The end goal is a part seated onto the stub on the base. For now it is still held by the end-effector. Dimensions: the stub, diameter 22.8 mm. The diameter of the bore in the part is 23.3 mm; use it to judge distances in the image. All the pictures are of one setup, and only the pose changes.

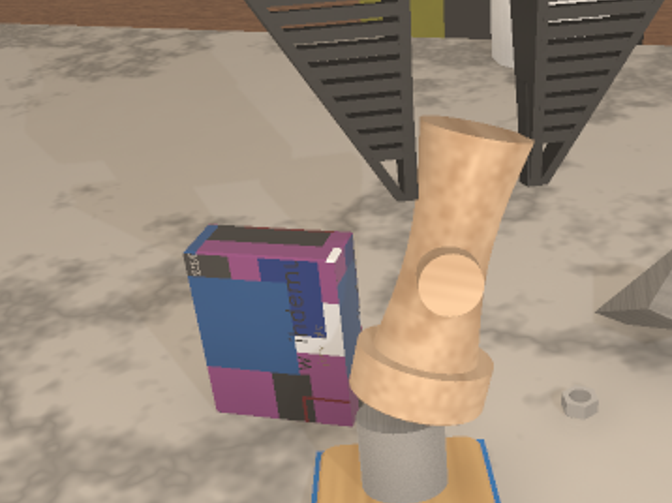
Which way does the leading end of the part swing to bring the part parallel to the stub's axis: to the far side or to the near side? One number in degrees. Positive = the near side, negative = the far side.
0
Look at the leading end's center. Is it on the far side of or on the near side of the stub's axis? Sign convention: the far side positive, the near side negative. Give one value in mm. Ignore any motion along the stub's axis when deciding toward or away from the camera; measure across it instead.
-3
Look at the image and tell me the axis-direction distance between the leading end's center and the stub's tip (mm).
6

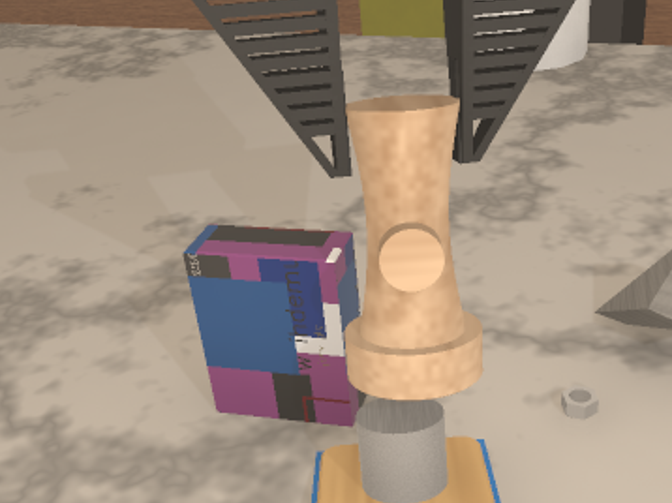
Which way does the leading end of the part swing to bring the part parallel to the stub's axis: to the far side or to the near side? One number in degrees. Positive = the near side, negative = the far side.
1
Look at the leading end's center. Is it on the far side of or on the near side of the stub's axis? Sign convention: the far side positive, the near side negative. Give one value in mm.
2
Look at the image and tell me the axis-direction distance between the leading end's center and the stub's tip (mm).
11

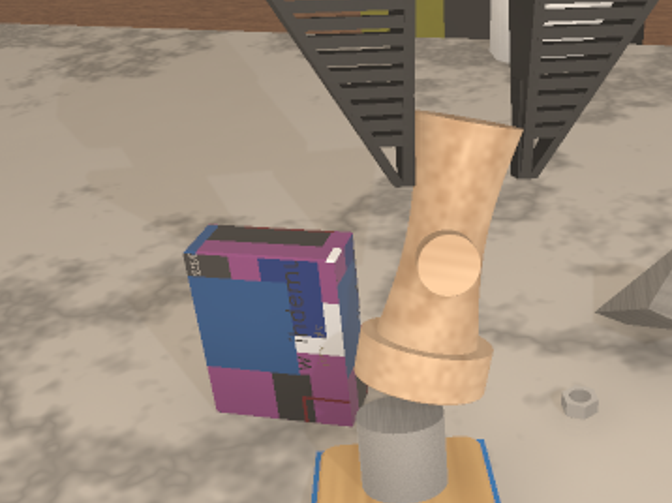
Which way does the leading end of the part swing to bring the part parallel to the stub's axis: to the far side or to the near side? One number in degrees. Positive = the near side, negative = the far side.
-4
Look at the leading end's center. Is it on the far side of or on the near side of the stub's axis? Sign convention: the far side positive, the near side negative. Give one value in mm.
6
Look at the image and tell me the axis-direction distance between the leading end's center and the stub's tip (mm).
6

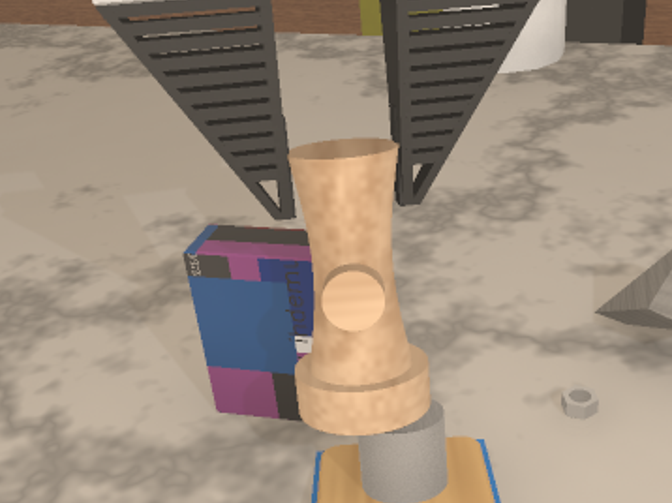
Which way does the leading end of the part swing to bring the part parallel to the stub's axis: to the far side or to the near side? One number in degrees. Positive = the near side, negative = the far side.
0
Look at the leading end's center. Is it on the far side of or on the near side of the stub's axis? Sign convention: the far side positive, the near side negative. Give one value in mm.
4
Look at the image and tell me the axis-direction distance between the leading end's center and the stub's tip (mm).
1

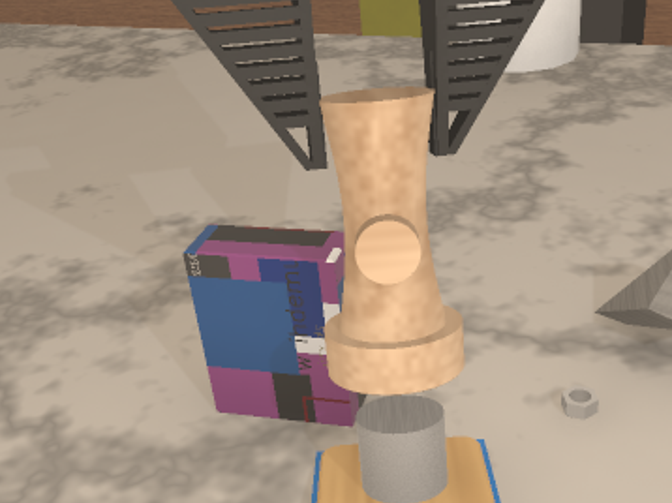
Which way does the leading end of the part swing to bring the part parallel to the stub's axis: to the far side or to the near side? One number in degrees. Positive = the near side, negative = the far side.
0
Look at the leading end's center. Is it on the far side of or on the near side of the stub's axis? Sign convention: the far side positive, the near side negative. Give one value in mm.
0
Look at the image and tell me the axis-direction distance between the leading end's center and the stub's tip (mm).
13

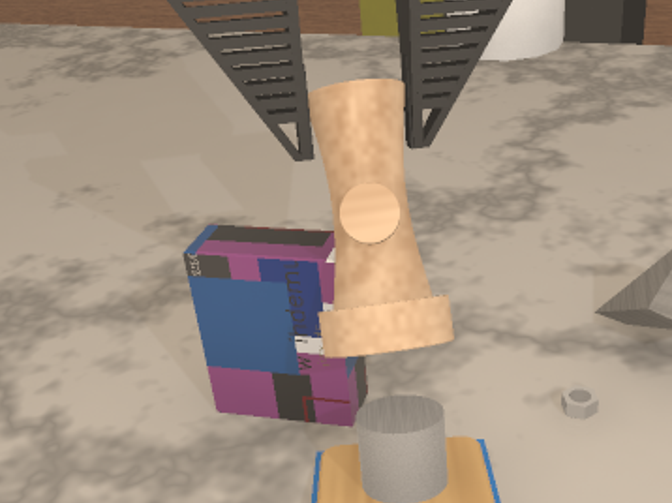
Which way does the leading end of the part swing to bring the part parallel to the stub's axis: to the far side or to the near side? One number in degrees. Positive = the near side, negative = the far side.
-18
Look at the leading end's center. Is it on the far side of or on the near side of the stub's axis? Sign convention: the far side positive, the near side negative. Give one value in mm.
10
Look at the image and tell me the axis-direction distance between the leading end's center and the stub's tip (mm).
14

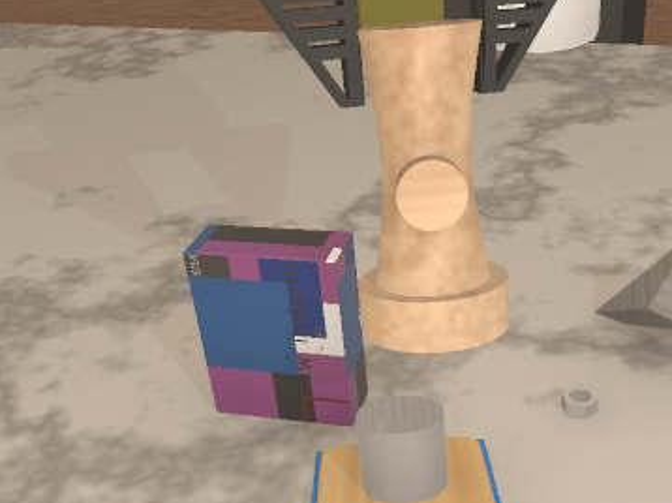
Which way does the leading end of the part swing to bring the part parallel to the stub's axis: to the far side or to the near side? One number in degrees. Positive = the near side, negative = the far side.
0
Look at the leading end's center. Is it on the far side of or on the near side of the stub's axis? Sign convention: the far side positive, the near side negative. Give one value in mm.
-11
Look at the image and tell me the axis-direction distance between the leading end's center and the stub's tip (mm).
28

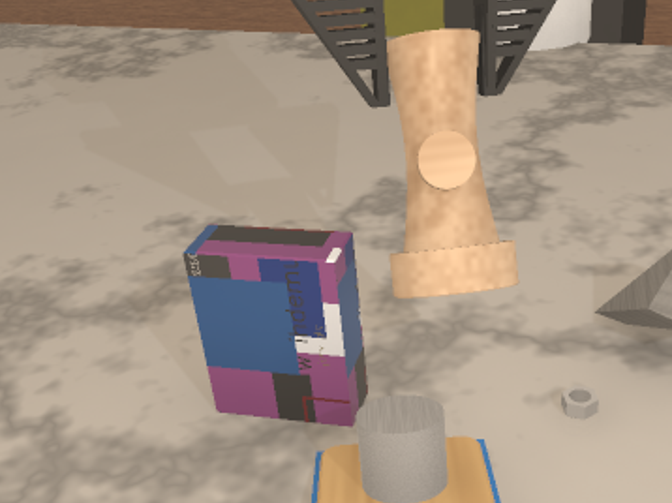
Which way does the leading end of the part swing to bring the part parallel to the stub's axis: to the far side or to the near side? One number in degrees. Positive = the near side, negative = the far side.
-15
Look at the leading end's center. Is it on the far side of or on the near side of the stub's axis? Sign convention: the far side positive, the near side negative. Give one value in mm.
28
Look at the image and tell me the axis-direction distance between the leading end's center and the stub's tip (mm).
23
